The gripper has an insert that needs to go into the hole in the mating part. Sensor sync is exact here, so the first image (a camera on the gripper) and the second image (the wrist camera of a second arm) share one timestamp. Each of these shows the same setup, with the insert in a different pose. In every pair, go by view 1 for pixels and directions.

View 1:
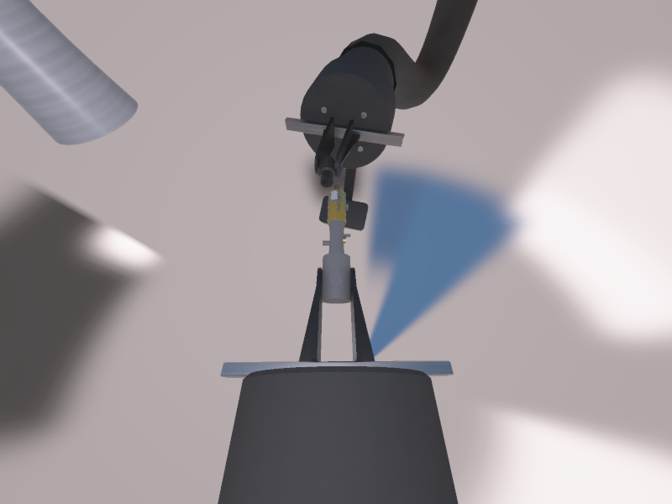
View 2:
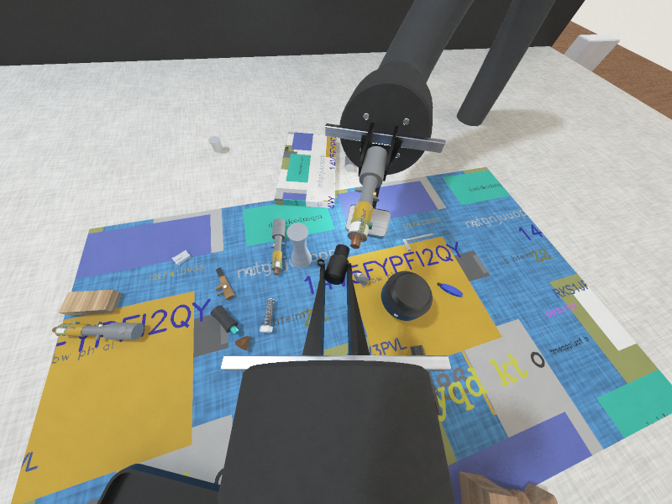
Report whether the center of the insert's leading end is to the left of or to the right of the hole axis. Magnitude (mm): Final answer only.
Right, 7.6 mm
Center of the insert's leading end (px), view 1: [337, 187]

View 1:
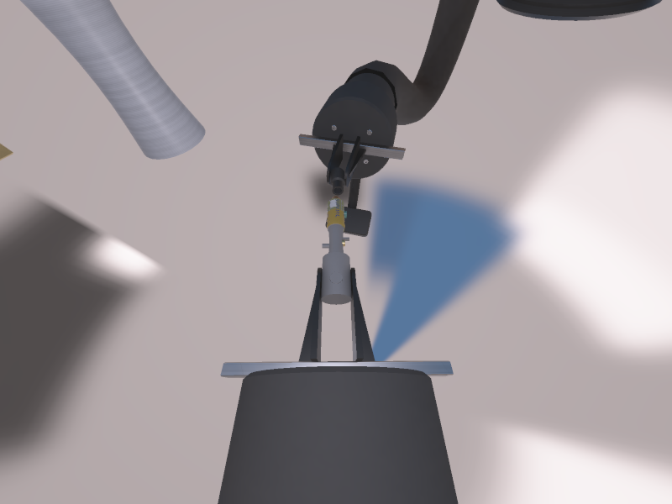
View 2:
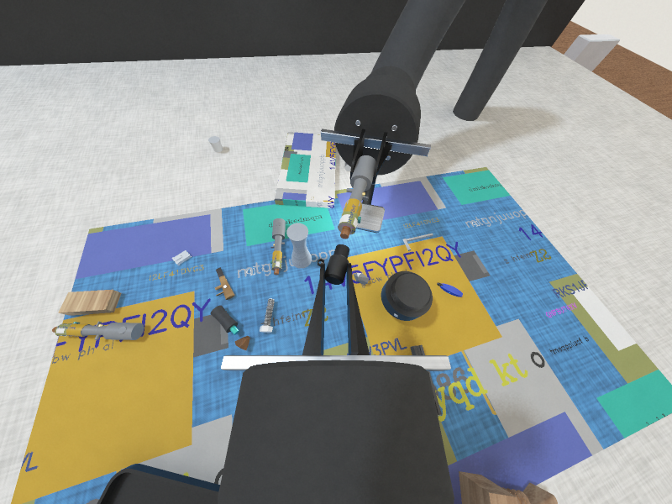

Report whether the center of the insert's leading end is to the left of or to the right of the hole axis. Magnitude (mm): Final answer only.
Left, 1.7 mm
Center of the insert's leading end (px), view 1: [335, 198]

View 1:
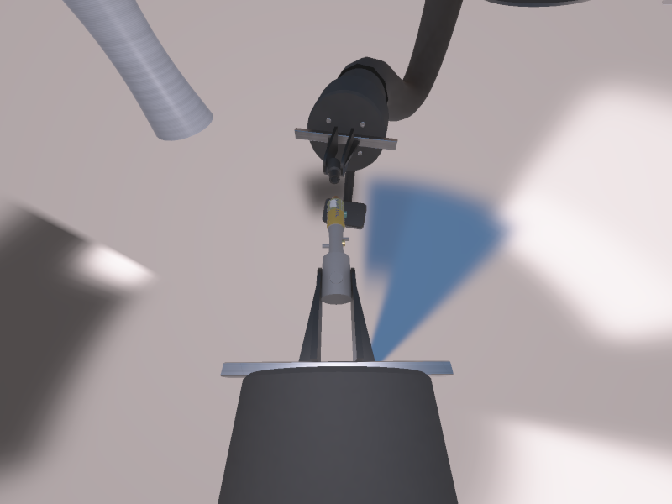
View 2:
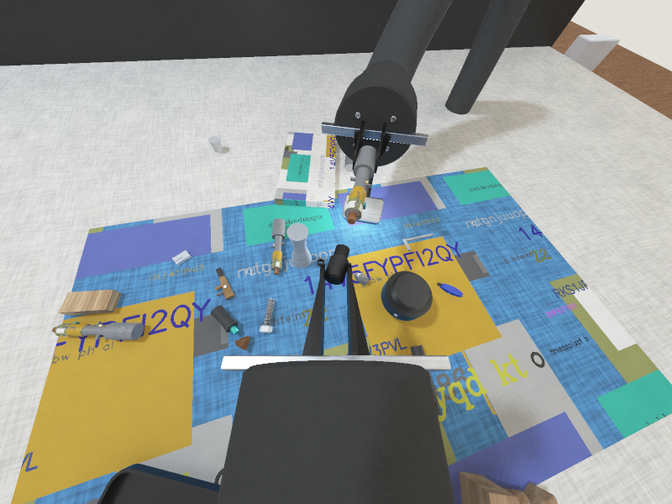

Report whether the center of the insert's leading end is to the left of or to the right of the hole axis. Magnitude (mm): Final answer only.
0.0 mm
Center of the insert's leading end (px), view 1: [335, 198]

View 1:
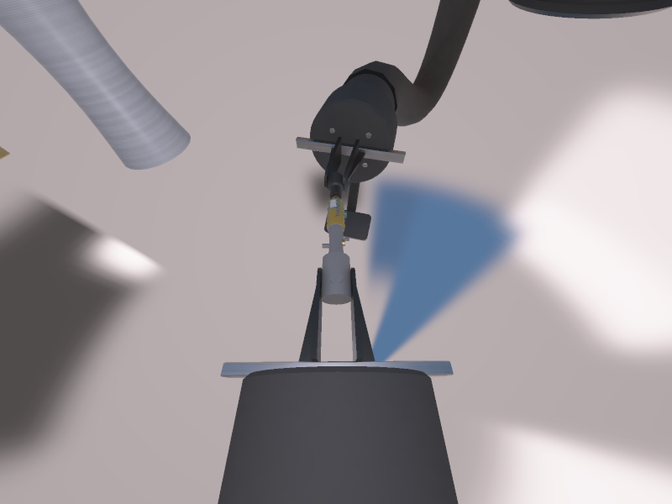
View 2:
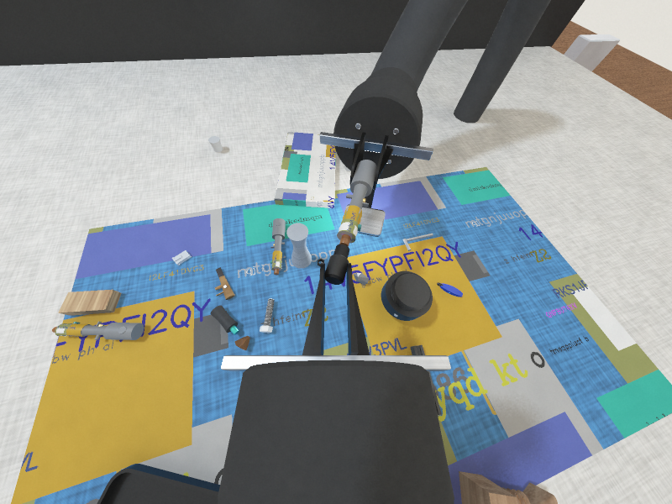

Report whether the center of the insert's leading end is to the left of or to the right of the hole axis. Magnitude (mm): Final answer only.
0.0 mm
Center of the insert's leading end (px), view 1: [335, 198]

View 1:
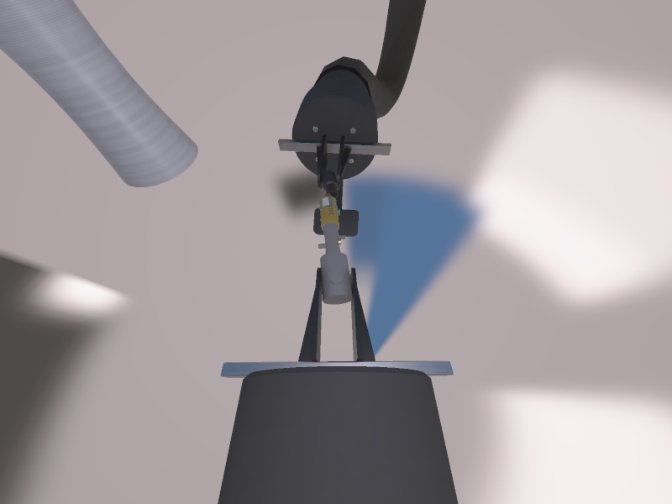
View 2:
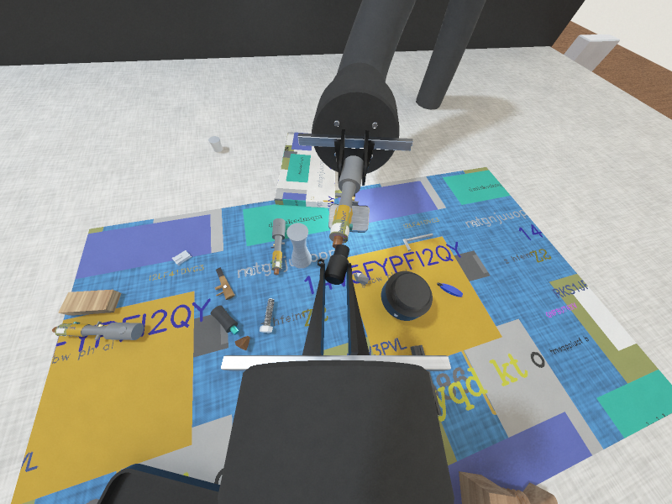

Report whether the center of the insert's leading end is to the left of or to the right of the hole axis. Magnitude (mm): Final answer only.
Left, 4.2 mm
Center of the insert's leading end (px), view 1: [327, 195]
